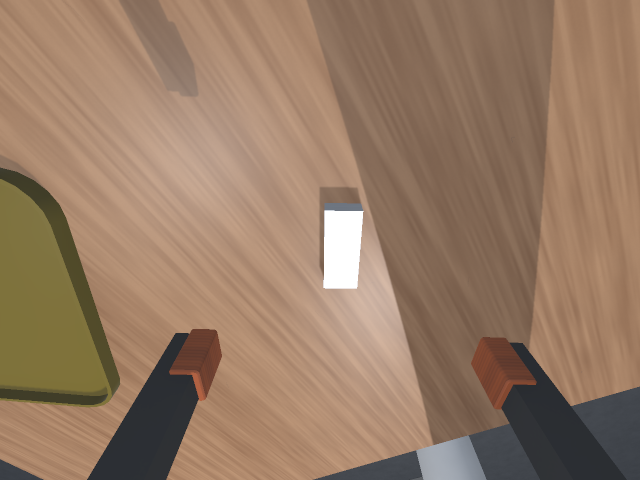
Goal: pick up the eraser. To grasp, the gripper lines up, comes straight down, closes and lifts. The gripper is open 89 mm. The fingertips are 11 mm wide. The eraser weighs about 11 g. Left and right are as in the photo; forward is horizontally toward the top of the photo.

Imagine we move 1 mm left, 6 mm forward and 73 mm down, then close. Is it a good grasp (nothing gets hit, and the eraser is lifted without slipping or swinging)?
No.

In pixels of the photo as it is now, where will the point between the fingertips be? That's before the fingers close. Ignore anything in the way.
(336, 236)

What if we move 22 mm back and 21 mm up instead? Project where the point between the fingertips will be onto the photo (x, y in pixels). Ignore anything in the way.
(348, 449)

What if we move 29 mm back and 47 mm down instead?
(339, 315)
